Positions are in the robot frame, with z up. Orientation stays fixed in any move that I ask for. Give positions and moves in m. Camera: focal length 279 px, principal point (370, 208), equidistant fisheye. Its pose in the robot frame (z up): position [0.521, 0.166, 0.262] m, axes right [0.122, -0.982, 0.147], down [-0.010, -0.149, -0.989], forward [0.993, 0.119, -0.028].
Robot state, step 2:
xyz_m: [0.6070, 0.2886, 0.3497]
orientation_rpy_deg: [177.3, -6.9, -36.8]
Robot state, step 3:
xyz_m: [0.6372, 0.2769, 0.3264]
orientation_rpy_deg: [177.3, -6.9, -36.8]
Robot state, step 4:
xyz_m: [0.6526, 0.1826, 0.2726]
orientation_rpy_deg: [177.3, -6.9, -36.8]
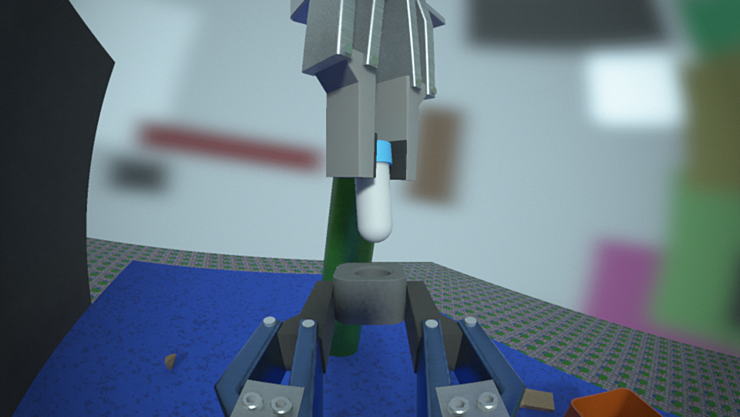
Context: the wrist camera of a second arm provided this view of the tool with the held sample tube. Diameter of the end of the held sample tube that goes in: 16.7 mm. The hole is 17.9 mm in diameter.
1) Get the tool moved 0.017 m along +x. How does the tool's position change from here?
[0.0170, 0.0000, 0.0000]
